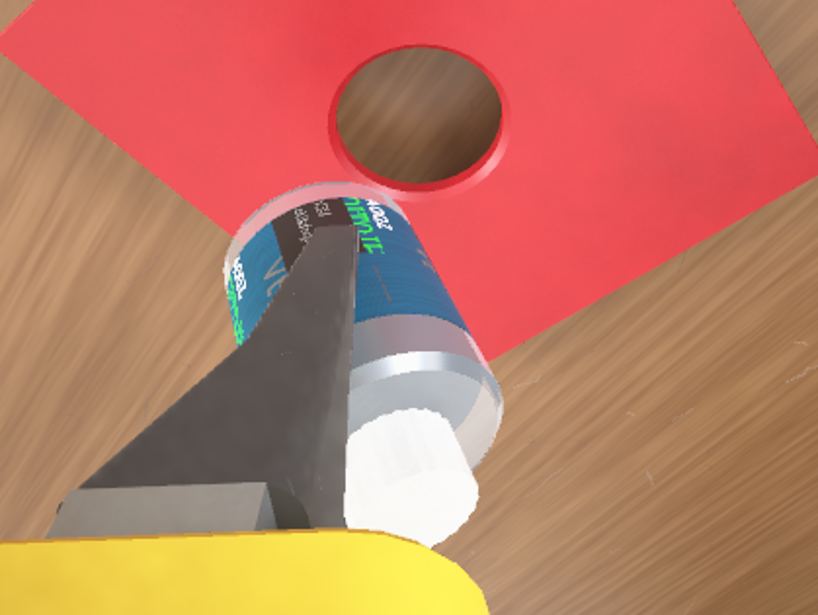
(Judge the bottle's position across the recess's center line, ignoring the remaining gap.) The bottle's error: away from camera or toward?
Away from the camera.
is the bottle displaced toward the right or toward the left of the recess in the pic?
toward the left
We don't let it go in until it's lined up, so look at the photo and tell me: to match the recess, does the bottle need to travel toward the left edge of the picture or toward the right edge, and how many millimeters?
Toward the right edge, 24 mm
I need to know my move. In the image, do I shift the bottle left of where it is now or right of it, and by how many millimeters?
Right of it, 24 mm
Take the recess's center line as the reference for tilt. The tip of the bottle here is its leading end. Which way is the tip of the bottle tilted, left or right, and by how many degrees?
Left, 17 degrees
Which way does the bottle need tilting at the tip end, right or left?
Right
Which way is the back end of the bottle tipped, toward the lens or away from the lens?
Toward the lens
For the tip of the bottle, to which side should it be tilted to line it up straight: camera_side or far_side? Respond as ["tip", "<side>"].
["tip", "camera_side"]
